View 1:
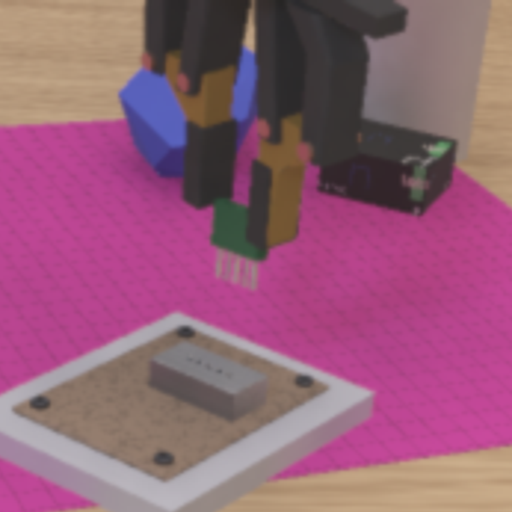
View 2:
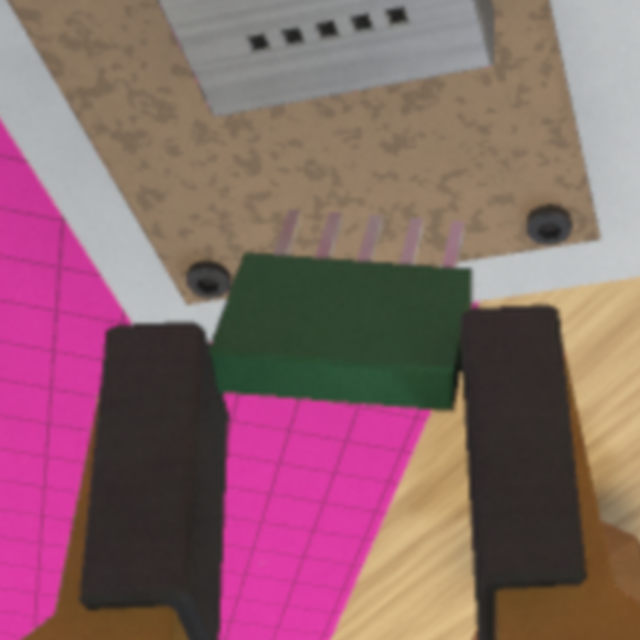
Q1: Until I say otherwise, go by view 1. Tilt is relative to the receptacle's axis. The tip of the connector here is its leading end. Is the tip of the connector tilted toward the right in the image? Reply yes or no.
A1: no
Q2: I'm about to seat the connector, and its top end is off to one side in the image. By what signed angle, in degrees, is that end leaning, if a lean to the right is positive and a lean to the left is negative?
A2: 2°
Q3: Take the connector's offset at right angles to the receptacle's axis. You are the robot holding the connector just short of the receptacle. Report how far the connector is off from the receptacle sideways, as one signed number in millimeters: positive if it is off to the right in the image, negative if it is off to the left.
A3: +5 mm
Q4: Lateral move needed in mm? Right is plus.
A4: -5 mm
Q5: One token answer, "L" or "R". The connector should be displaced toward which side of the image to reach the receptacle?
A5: L
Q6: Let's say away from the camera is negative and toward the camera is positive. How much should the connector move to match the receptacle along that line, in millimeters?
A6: -4 mm
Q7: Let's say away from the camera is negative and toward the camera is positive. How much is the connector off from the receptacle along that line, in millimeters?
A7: +4 mm
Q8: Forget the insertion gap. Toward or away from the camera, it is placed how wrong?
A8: Too much toward the camera
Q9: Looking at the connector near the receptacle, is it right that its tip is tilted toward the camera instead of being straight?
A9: Yes
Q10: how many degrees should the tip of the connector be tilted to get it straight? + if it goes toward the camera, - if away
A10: -10°
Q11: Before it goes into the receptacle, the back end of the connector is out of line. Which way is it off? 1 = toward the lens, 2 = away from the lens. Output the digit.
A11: 2
